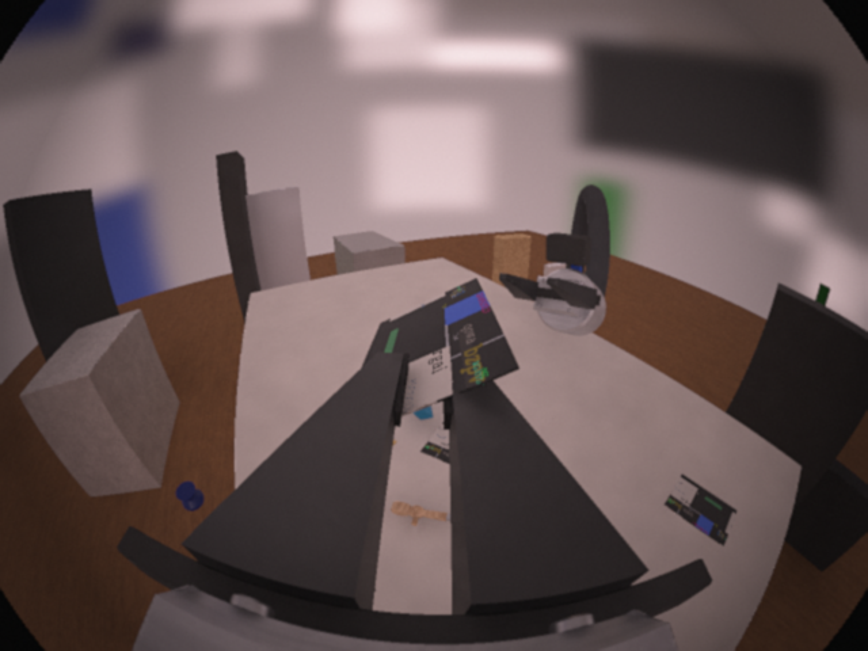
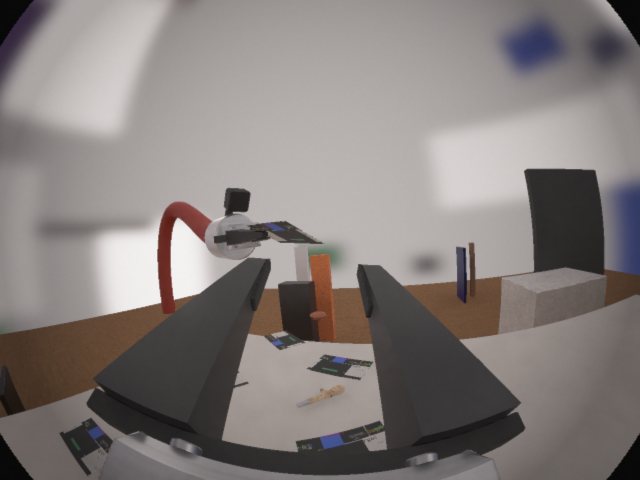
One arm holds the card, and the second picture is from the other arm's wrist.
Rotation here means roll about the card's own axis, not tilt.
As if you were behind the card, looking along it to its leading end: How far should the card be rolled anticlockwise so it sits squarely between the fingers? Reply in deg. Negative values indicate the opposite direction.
-30
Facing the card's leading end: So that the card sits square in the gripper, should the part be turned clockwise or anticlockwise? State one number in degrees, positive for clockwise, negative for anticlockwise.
-30
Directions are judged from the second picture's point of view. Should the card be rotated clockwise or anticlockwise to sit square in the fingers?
anticlockwise
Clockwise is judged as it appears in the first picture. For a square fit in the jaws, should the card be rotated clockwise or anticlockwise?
clockwise
